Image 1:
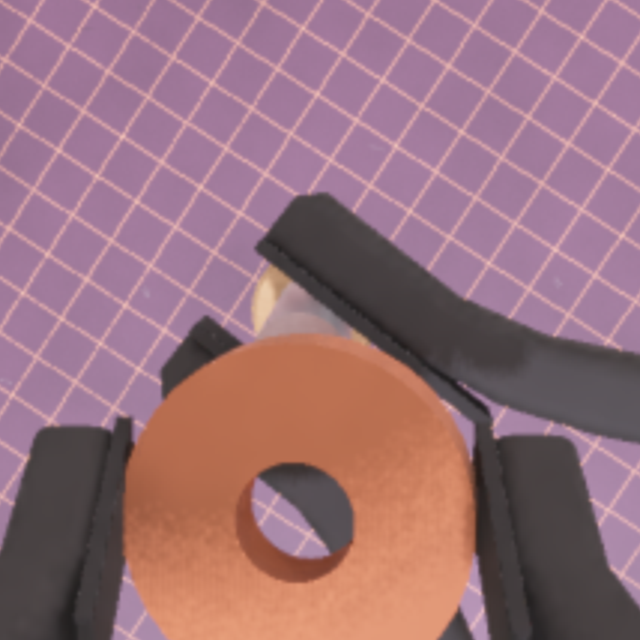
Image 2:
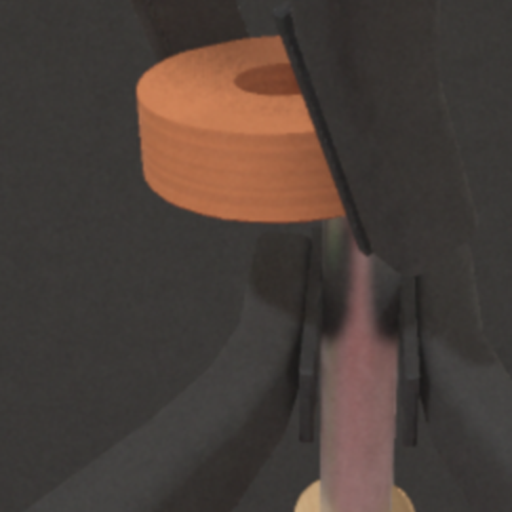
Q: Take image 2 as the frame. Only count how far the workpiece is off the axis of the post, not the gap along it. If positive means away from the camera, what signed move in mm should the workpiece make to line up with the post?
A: +7.0 mm
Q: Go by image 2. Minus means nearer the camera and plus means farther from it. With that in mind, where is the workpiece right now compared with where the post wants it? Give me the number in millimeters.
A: -7.0 mm
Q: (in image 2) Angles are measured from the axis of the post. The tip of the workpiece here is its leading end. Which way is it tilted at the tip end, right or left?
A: right
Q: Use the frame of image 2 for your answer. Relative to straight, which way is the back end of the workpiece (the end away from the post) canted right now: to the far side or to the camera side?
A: Far side
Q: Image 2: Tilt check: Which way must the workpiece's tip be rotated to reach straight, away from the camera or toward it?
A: The tip must be rotated 4.7° away from the camera.
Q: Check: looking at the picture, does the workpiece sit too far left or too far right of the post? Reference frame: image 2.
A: Too far left
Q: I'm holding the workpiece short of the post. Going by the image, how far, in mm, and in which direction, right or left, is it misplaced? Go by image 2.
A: 7.8 mm, left
